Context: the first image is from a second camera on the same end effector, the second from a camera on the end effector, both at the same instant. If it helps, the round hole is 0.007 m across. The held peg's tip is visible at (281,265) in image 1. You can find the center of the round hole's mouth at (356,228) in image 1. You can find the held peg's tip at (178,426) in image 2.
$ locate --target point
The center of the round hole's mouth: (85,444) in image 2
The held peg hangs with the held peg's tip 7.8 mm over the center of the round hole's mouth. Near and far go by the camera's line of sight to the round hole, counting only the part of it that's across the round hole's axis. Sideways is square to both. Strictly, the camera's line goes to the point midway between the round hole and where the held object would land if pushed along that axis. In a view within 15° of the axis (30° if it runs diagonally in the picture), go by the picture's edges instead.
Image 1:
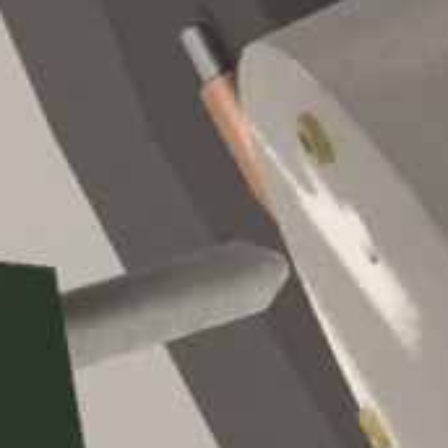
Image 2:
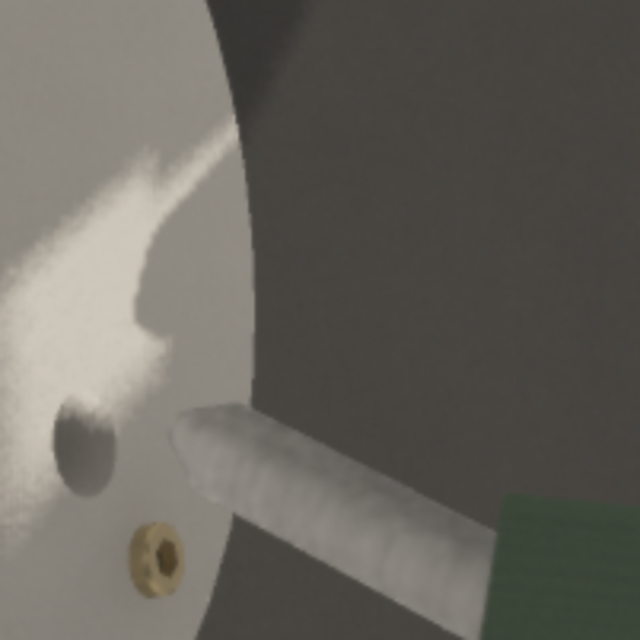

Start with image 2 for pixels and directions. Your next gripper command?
Swing the held peg's rear end 30 degrees toward the top of the picture and 4 degrees further from the camera, pivoting on its tip. Then guide it straight in.
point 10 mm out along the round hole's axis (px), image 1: (258,275)
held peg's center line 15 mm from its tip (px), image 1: (147,306)
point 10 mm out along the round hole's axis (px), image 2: (207,421)
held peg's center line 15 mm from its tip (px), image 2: (356,519)
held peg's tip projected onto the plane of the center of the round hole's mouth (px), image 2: (84,443)
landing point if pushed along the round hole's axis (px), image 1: (357,229)
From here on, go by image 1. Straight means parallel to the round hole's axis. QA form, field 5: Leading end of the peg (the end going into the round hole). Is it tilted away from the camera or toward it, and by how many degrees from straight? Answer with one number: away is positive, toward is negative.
29°
